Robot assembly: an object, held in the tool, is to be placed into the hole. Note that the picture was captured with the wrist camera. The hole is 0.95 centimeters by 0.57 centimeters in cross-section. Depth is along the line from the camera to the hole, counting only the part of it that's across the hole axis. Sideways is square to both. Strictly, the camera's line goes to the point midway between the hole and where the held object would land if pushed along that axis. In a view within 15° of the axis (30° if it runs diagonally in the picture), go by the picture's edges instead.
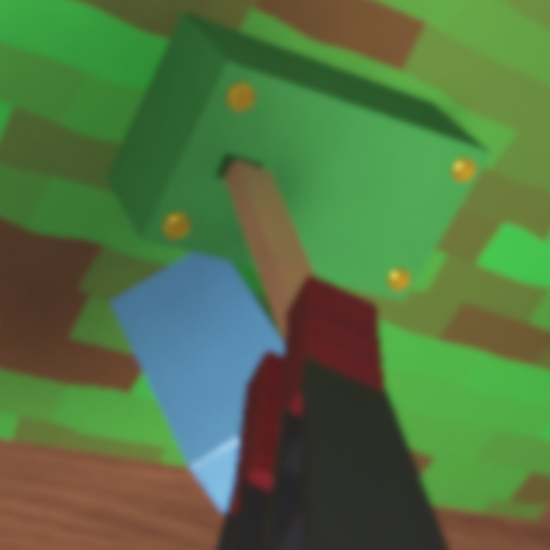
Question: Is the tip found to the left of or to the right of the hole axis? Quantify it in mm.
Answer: 0.7 mm right
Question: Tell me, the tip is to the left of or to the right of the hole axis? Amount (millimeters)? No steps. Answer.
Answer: 0.7 mm right
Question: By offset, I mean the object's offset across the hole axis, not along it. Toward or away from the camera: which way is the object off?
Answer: Away from the camera
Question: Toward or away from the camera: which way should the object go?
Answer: Toward the camera
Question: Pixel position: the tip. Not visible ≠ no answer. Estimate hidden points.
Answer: (247, 173)
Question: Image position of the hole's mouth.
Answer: (239, 169)
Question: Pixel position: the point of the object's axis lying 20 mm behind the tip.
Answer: (269, 229)
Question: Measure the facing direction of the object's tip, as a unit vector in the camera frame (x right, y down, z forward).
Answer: [-0.22, -0.56, 0.80]
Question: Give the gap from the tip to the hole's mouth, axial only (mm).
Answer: 0.8
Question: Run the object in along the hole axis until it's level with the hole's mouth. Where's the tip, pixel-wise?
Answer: (245, 171)
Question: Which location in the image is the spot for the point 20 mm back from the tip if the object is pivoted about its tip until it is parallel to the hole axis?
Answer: (286, 224)
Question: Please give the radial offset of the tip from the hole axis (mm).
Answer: 1.5
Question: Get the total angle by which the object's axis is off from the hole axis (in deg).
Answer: 10
